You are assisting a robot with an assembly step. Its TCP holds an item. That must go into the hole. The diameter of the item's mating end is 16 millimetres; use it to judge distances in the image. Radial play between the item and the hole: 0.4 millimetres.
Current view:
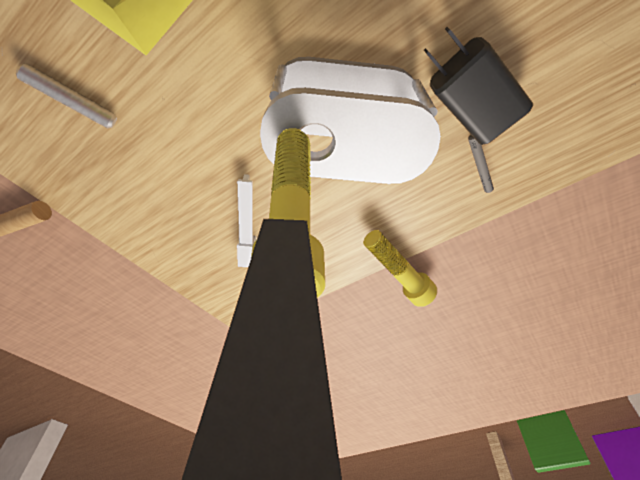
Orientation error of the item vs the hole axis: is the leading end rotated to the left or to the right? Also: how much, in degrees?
2.6° left

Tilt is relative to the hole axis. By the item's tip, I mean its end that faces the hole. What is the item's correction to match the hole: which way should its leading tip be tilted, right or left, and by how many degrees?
Right, 2.6 degrees

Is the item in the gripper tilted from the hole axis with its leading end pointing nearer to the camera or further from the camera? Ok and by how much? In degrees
6.9° nearer

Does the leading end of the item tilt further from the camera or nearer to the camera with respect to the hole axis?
nearer
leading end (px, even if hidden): x=293, y=142
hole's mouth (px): x=314, y=143
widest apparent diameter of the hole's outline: 36 px
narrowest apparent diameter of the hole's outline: 33 px
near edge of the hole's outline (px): x=316, y=125
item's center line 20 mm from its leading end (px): x=292, y=169
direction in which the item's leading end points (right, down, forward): [-0.02, -0.76, 0.65]
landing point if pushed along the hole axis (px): x=293, y=141
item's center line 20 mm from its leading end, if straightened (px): x=290, y=165
